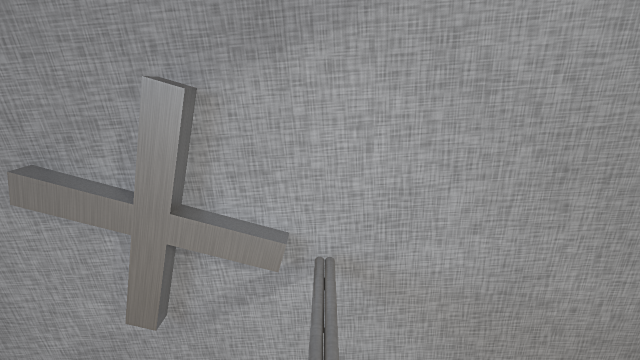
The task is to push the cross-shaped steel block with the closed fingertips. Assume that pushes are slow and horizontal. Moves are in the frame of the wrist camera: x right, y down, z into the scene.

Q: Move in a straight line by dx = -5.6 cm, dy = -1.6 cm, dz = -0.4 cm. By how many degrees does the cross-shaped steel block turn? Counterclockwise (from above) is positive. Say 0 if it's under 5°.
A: 0
